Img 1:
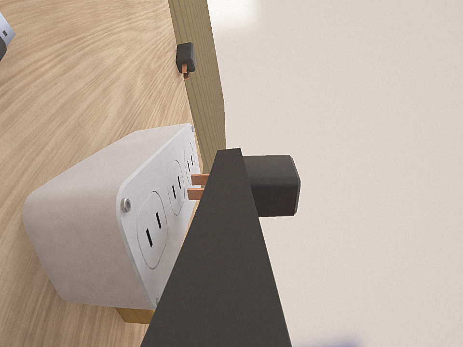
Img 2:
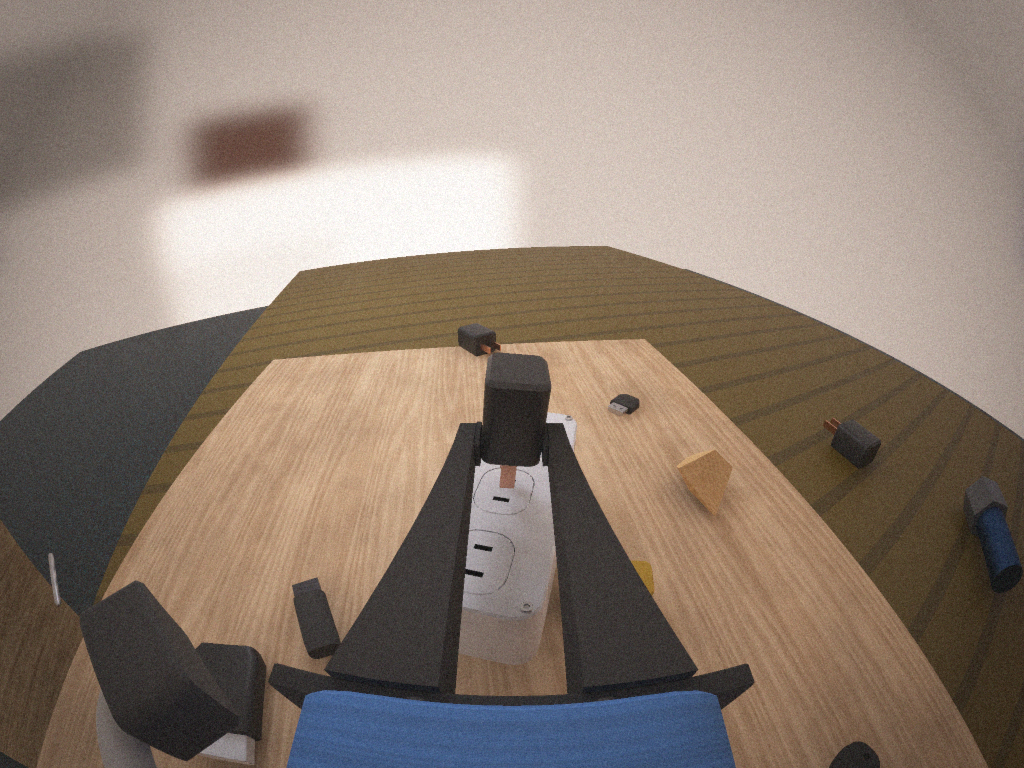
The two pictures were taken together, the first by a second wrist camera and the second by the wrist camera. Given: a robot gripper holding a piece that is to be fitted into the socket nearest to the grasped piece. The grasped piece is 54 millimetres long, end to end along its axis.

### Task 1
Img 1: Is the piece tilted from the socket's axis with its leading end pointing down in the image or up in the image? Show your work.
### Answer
Leading end at (189, 186)
50 mm back along its center line: (286, 184)
If it were straight, that would be at (286, 177)
The difference has a component of 7.9 px down in the image
At about 1.96 px/mm, that's 7.9 / 1.96 = 4.0 mm
Its tail end leans asin(4.0 / 50) = 5° that way, so its leading end points up in the image
So: Up
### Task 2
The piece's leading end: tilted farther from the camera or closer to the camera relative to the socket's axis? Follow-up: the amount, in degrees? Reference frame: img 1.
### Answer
Closer, 2°
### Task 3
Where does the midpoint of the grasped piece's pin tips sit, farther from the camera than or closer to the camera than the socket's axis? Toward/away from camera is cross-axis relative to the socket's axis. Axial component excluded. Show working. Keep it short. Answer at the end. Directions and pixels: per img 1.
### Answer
Img 1: leading end at (189, 186), socket at (176, 187)
Img 2: leading end at (506, 477), socket at (504, 489)
Let g be the gap along the axis, d the offset away from img 1's camera, and s the offset downward in img 1
s ≈ 0.4 mm
In img 1 it looks 6.6 mm out along the axis: 0.96 g + 0.27 d = 6.6
In img 2 it looks 1.1 mm across the axis (right is positive): 0.59 d + 0.81 s = 1.1
Solving: g = 6.5 mm, d = 1.3 mm
So: Farther
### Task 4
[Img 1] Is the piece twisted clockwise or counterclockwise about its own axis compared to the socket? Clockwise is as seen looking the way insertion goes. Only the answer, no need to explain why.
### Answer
Counterclockwise
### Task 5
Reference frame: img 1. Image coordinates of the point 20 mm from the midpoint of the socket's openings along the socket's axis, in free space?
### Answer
(214, 183)
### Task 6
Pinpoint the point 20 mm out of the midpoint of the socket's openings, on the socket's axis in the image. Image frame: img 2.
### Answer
(504, 454)
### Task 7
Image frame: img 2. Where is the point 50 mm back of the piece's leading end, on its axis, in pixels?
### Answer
(517, 377)
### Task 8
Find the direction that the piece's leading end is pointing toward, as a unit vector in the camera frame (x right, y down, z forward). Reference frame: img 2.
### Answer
[-0.09, 0.88, 0.48]
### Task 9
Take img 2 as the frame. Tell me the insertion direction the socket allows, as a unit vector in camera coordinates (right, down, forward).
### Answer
[0.00, 0.89, 0.46]
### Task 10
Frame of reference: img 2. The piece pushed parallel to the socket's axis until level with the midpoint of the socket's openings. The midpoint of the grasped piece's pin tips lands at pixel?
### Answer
(506, 488)
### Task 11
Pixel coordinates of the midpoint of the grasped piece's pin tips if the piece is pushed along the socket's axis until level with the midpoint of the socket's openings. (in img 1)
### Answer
(177, 187)
